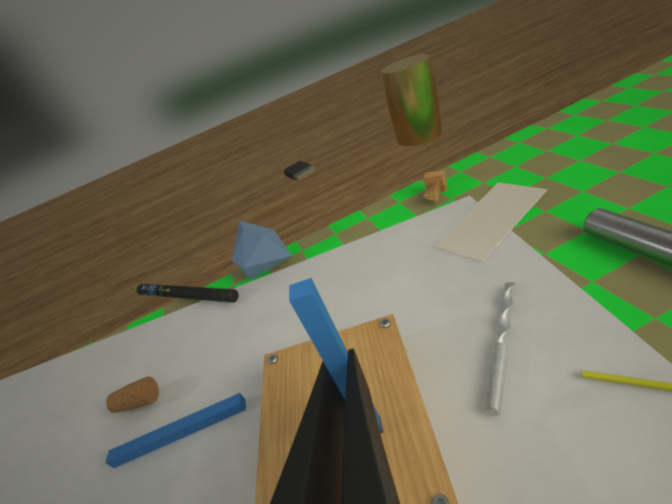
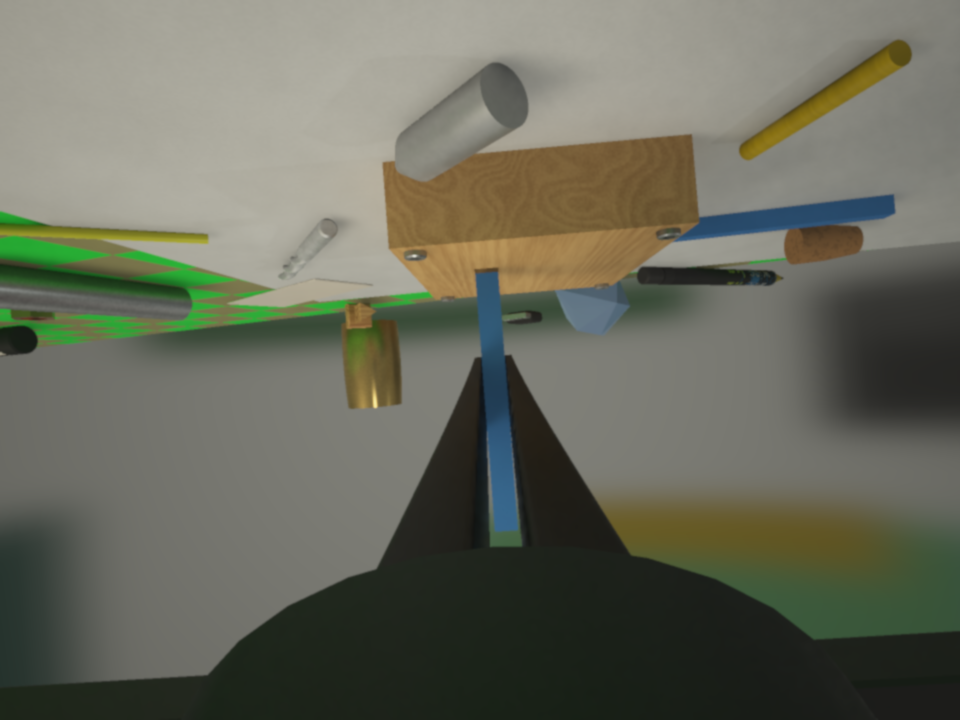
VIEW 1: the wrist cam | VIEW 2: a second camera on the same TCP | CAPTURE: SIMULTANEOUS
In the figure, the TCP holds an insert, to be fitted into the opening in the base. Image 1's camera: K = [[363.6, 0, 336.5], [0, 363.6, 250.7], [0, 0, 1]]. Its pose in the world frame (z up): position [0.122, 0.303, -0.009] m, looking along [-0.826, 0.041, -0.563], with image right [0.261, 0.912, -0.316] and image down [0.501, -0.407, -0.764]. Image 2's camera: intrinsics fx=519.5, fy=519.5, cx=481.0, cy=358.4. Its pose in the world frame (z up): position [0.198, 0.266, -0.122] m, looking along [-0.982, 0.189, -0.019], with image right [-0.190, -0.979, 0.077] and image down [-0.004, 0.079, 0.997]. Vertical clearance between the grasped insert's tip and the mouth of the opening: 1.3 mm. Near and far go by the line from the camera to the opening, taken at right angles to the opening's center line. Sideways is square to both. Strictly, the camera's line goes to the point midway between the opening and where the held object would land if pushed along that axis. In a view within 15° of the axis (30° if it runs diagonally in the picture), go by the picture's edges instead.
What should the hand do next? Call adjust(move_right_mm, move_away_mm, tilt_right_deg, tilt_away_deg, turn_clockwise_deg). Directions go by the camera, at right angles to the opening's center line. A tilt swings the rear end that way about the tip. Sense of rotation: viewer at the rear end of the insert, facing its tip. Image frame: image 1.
adjust(0.0, 0.1, 0, 0, 0)
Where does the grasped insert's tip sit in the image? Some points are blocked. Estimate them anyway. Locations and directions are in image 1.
(372, 425)
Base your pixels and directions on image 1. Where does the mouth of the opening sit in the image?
(372, 426)
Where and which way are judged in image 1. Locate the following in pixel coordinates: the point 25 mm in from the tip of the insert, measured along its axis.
(354, 391)
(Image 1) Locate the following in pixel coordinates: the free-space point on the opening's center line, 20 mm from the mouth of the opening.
(359, 400)
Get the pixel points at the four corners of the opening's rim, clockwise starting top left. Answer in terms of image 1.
(362, 420), (379, 415), (383, 432), (365, 437)
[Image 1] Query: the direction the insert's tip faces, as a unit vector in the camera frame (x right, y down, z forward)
[0.31, 0.76, 0.56]
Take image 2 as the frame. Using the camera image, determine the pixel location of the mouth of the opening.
(486, 270)
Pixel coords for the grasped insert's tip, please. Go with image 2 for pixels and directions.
(486, 274)
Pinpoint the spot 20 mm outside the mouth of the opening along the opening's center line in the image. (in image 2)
(491, 334)
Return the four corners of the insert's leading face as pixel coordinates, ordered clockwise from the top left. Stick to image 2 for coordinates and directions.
(475, 273), (498, 271), (498, 275), (476, 277)
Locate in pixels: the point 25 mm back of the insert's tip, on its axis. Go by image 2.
(493, 354)
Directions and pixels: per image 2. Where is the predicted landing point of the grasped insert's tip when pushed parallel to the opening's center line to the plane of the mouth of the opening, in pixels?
(486, 270)
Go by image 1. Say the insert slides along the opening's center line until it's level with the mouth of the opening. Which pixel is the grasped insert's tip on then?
(372, 426)
